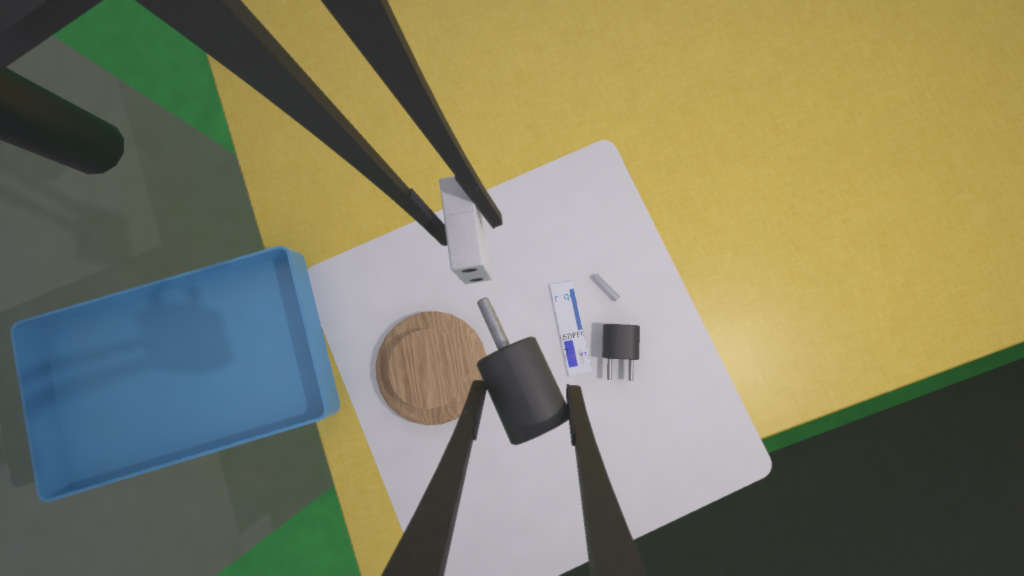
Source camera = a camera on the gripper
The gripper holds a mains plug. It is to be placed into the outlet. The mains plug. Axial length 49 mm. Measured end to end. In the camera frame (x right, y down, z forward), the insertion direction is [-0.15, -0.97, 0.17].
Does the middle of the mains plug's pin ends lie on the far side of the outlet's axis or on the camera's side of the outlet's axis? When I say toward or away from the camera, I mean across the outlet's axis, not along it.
camera's side
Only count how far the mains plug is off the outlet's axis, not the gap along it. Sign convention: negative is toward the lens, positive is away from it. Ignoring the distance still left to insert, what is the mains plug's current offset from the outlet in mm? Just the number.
-4.9
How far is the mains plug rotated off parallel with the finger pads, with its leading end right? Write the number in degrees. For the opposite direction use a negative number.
-28
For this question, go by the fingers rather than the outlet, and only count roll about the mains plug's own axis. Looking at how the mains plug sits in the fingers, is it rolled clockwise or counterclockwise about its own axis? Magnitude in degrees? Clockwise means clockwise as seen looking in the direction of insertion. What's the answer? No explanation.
1° counterclockwise
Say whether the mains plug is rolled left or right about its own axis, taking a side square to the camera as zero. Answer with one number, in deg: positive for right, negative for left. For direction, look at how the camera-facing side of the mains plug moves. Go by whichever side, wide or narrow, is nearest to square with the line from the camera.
-1
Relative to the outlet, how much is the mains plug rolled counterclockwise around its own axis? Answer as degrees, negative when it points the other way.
-1
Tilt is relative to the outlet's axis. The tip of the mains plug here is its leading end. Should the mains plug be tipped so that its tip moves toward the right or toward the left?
Its tip should move toward the right.
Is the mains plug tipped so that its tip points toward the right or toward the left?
Its tip points toward the left.
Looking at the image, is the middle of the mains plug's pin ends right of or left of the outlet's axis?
right
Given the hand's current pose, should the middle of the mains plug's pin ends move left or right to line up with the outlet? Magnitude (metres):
0.0028 m left
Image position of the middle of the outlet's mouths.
(473, 275)
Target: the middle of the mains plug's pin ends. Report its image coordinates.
(484, 303)
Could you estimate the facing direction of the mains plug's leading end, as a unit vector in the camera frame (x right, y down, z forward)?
[-0.42, -0.89, 0.19]
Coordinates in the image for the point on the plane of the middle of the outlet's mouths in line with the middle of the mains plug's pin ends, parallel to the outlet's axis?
(480, 271)
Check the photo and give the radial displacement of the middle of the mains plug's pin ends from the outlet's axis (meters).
0.0056
